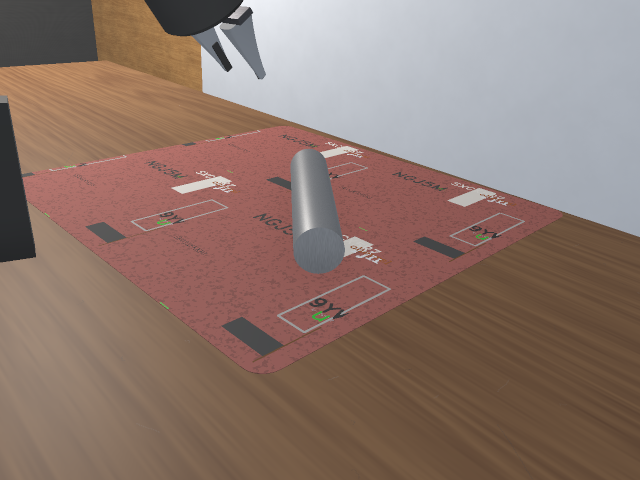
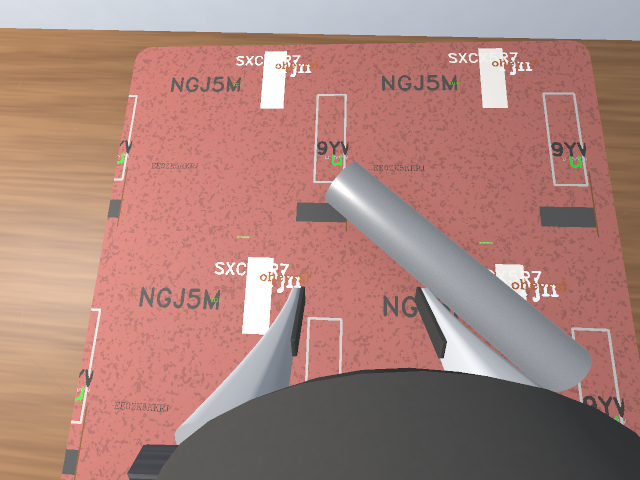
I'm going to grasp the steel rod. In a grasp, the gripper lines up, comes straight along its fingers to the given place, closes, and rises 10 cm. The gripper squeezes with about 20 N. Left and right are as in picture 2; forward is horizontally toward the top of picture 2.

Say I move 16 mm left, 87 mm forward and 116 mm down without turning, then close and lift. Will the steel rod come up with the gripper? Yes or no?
No

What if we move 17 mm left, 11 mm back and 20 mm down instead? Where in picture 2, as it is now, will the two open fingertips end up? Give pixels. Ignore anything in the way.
(274, 317) and (368, 318)

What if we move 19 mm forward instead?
(305, 249) and (412, 248)

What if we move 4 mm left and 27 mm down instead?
(302, 293) and (391, 294)

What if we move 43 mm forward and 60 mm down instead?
(315, 226) and (385, 225)
